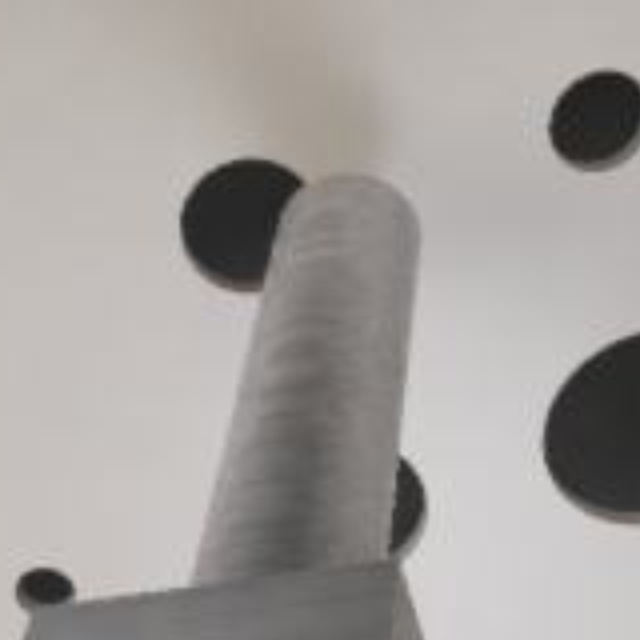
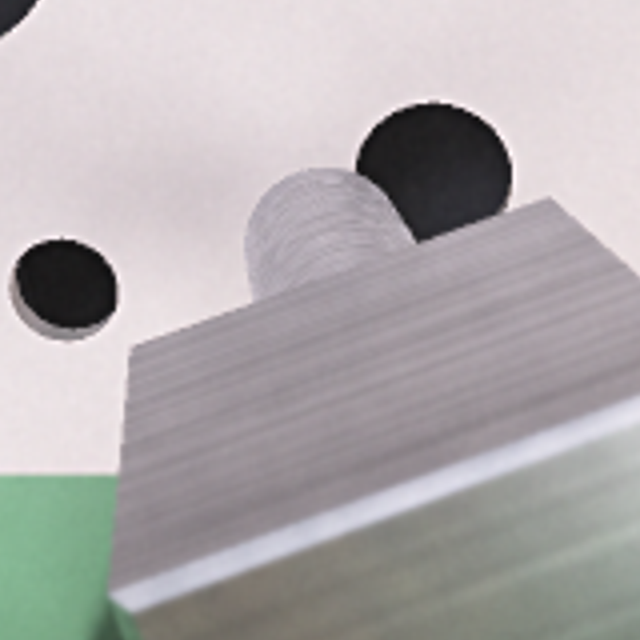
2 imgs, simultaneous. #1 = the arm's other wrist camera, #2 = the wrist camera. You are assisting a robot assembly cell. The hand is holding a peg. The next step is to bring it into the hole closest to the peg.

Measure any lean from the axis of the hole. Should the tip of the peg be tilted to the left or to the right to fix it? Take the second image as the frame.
The tip should be tilted to the right.

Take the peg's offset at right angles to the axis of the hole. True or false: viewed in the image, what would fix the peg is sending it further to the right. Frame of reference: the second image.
True

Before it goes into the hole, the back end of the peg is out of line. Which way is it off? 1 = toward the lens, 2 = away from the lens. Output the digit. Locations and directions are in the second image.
1

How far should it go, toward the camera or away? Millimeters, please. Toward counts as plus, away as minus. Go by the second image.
+3 mm

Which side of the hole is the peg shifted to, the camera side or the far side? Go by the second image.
The far side, 3 mm.
